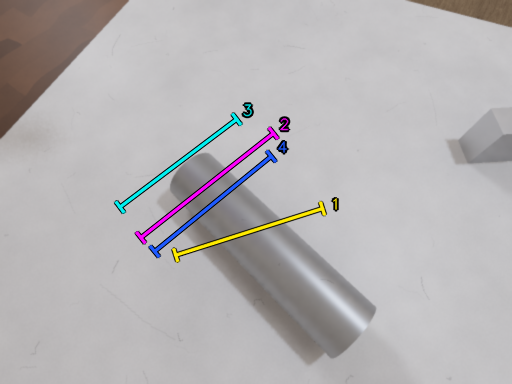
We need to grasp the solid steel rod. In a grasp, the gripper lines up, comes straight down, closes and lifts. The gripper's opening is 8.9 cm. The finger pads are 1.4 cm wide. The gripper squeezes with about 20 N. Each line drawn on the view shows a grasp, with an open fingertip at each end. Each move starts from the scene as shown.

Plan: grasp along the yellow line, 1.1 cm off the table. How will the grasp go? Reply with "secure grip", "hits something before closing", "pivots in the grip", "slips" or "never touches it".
pivots in the grip

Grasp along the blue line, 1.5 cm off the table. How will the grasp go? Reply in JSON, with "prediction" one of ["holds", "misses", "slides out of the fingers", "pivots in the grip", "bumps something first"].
{"prediction": "pivots in the grip"}
